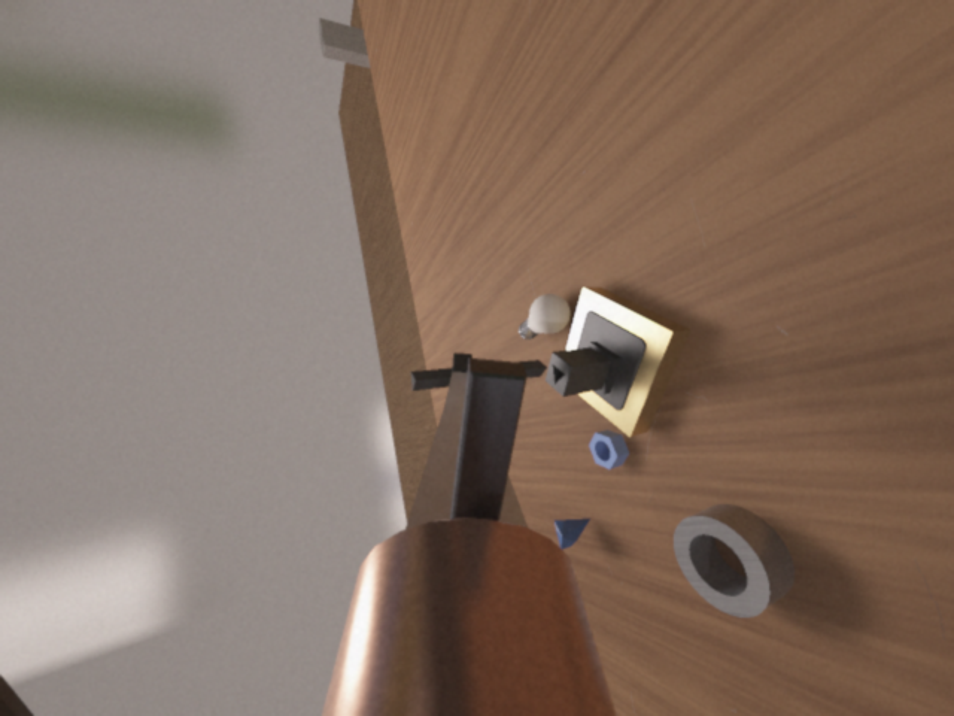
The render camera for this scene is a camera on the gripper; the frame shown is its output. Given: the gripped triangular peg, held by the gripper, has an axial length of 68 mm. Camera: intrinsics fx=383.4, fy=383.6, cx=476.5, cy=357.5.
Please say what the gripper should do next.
Swing the gripped triangular peg's back end 2 degrees down in the image and 5 degrees towards the camera, pivoting on its tip. Twist it 3 degrees clockwise, as seen from its back end. Shift the gripped triangular peg 0.0045 m down in the image and 0.0022 m towards the camera. Then push it straight in.
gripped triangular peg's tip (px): (542, 367)
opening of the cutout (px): (557, 374)
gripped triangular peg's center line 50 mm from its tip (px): (450, 377)
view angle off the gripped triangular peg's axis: 59 degrees
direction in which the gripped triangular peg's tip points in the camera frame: [0.93, -0.08, 0.37]
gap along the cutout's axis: 0.0071 m
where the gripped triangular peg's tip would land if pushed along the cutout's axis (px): (553, 366)
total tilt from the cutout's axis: 6 degrees
